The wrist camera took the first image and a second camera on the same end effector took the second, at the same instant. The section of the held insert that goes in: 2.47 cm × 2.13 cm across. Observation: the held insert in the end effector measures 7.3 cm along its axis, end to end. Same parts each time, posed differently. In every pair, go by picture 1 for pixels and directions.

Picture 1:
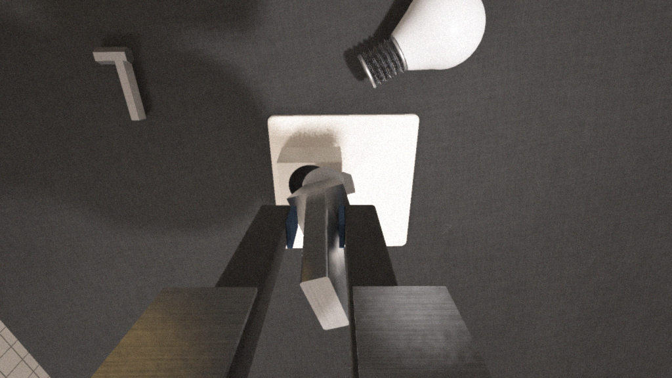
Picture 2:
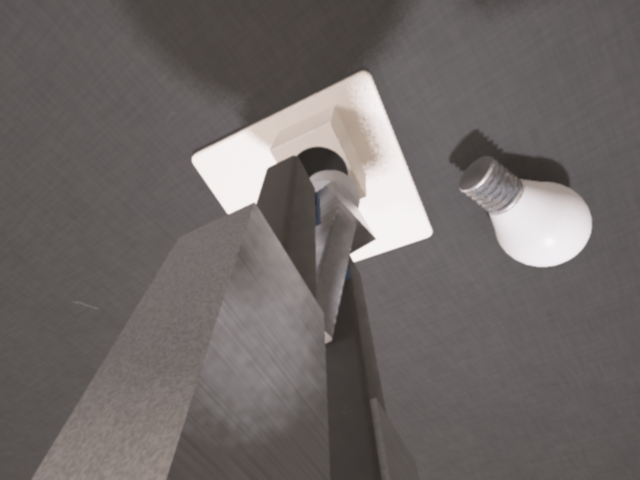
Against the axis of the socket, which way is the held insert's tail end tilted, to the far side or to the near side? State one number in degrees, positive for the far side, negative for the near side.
6.9
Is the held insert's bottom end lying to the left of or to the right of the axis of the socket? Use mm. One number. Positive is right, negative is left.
6.9
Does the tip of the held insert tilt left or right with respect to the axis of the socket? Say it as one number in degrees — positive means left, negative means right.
1.1

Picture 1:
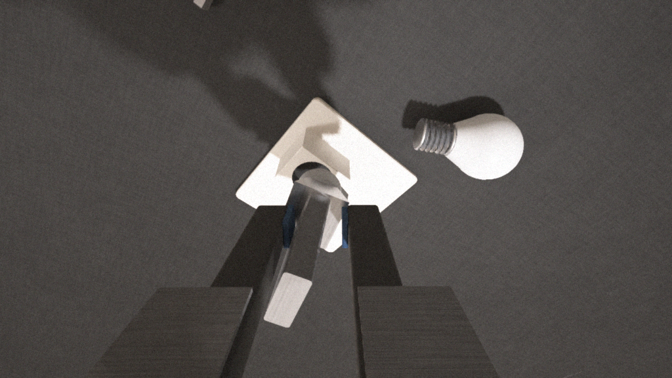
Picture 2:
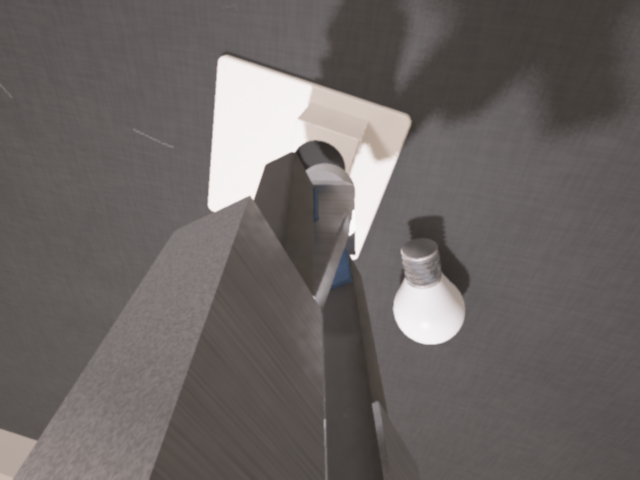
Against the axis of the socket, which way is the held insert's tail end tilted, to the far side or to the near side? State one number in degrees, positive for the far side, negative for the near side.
-2.9
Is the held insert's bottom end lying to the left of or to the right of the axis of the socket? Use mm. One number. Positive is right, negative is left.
4.6
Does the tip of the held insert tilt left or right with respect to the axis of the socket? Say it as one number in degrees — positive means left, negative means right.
-6.0

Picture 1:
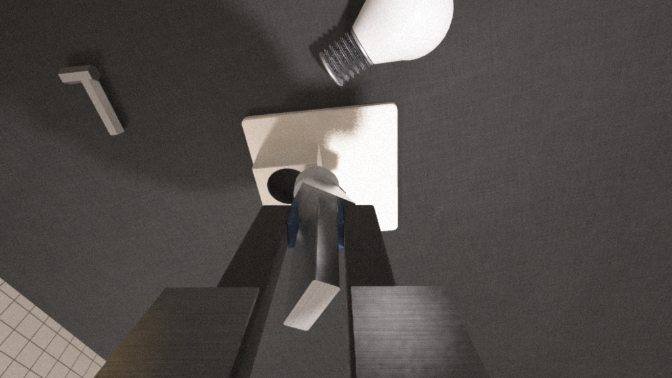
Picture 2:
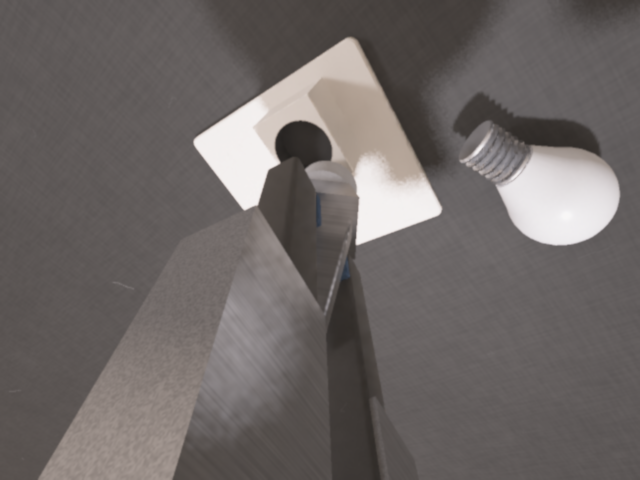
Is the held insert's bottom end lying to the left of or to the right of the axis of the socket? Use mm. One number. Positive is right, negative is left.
13.5
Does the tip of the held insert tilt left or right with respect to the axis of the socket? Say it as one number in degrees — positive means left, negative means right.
0.9
